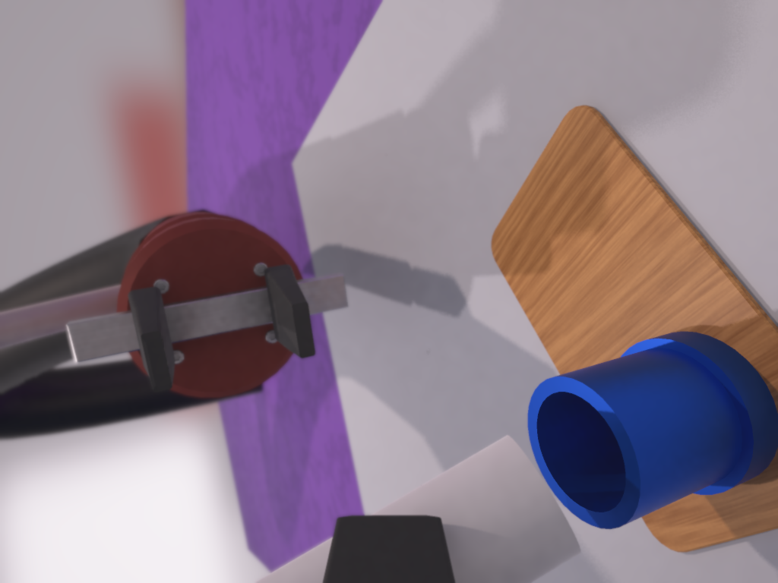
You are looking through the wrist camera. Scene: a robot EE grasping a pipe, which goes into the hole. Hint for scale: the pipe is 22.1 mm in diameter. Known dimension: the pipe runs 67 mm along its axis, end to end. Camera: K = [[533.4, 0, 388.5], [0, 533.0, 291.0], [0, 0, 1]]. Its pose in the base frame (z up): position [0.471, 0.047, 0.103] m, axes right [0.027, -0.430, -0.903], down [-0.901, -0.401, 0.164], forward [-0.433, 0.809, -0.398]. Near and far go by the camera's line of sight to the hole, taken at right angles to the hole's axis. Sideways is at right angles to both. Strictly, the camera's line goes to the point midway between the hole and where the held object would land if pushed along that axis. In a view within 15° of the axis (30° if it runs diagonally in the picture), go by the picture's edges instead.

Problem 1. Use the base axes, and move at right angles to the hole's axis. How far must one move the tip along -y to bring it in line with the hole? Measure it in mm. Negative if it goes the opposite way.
-3.3
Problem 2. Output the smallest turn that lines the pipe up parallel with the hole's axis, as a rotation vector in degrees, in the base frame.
[8, 26, 0]
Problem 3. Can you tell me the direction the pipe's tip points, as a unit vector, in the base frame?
[0.44, -0.13, -0.89]
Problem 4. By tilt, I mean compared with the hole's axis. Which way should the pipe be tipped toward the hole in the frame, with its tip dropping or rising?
dropping
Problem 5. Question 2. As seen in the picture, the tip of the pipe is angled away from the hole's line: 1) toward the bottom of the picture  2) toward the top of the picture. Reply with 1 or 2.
2
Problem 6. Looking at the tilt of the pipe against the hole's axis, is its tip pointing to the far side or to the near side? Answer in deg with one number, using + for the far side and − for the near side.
-26
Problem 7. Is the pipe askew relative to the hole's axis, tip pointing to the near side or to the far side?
Near side
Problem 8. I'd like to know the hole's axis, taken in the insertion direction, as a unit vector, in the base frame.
[0.00, 0.00, -1.00]
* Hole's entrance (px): [576, 450]
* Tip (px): [541, 491]
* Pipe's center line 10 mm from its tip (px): [492, 520]
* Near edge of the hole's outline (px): [614, 435]
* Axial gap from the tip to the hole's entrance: 10.7 mm
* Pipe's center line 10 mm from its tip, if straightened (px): [494, 510]
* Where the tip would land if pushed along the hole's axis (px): [586, 473]
